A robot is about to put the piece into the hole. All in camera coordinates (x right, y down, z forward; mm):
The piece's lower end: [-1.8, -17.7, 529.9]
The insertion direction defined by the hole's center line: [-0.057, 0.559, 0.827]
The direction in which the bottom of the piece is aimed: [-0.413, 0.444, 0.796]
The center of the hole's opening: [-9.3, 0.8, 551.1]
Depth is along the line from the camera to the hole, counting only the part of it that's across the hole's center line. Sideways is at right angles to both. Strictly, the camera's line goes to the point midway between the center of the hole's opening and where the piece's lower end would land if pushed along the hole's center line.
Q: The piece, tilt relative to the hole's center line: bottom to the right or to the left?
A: left
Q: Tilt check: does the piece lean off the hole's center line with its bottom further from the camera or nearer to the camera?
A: further
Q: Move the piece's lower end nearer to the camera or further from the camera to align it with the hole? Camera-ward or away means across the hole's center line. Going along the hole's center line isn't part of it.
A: nearer
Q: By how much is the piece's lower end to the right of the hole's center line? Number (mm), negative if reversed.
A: 6
